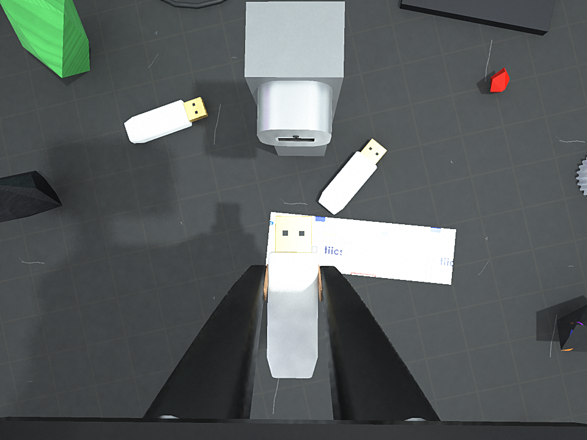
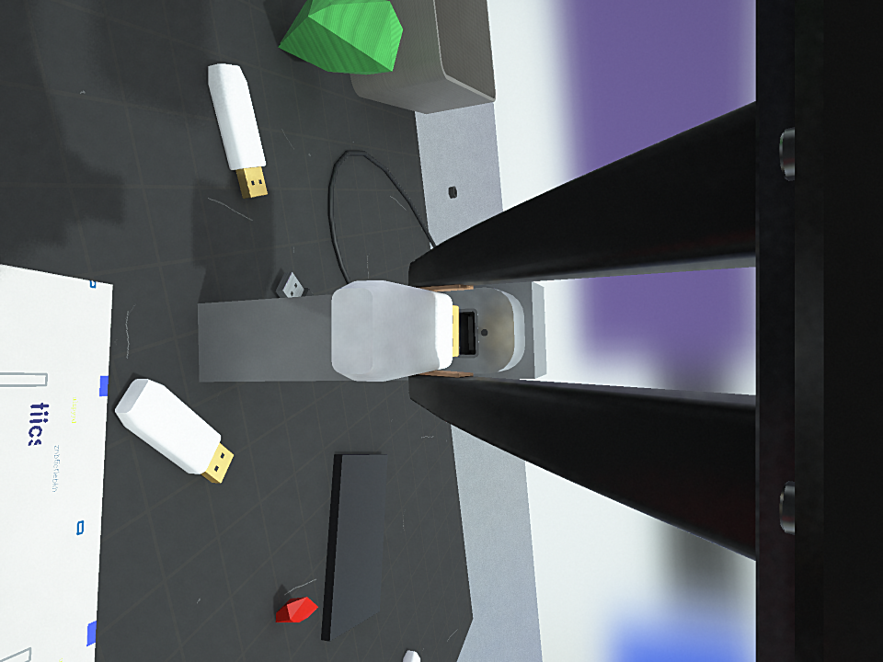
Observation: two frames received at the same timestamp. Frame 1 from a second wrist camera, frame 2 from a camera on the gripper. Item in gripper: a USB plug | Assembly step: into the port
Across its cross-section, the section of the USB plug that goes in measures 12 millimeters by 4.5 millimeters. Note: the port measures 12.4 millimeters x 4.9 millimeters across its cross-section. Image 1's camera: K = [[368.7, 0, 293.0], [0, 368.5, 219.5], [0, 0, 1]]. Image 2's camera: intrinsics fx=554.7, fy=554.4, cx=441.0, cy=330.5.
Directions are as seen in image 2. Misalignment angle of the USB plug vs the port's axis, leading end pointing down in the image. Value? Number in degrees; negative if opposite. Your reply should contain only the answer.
-1

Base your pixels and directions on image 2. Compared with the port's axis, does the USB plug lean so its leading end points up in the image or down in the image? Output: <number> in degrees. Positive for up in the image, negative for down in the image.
1

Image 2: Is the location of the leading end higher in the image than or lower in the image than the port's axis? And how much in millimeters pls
1 mm higher

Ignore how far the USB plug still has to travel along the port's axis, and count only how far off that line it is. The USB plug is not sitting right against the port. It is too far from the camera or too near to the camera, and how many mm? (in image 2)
Too near to the camera, by 4 mm.

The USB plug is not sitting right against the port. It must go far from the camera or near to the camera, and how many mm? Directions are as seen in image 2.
Far from the camera, by 4 mm.

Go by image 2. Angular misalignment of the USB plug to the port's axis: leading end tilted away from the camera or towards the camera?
away

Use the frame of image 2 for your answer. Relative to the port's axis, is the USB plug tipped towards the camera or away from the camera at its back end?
towards
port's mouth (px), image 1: (296, 139)
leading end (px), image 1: (293, 216)
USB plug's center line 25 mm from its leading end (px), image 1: (292, 291)
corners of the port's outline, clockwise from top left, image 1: (277, 137), (314, 138), (314, 141), (278, 141)
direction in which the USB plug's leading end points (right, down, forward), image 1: [0.01, -1.00, 0.05]
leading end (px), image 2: (449, 330)
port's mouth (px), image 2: (466, 333)
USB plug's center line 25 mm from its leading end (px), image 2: (413, 330)
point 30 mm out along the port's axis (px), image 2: (429, 332)
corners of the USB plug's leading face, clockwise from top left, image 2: (440, 306), (458, 305), (458, 356), (440, 355)
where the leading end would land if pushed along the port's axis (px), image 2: (479, 331)
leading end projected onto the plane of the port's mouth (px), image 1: (295, 137)
